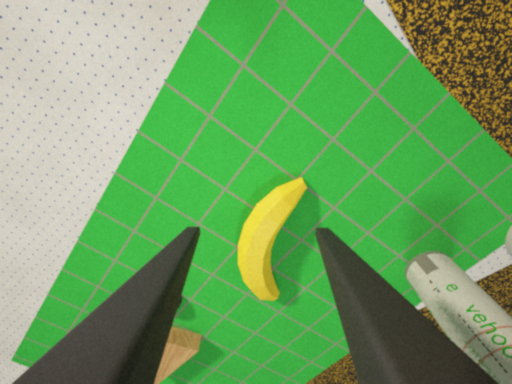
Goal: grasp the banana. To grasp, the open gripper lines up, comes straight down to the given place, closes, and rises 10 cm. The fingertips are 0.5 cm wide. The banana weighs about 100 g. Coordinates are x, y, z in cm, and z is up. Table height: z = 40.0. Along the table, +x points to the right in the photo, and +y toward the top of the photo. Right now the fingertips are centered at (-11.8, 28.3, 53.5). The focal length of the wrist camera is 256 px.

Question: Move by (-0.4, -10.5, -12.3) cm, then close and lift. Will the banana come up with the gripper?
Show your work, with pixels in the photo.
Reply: Open fingertips: (228, 248) and (279, 249)
Their height above the table: 1.2 cm
Way in: clear.
The fingers overlap it by 1.9 cm from their tips.
Width at the pads: 3.5 cm
Once gripped, the pads press on it head-on.
Weight: about 100 g
Center of mass: (262, 247), 0.9 cm horizontally from the middle of where it's gripped
The pads can hold that.
Answer: Yes.

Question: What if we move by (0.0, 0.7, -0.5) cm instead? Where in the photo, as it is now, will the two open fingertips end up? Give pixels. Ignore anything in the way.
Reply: (201, 212) and (314, 213)

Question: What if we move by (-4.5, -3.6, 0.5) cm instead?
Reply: (119, 293) and (225, 294)

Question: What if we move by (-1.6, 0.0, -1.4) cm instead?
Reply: (176, 215) and (280, 216)

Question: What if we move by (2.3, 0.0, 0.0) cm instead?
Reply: (247, 230) and (363, 231)

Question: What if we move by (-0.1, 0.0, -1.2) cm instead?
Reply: (202, 217) and (308, 218)

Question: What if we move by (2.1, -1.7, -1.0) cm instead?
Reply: (245, 247) and (348, 247)

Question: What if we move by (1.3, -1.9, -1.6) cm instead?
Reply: (232, 242) and (329, 243)

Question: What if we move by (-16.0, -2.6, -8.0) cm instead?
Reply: (29, 201) and (96, 202)
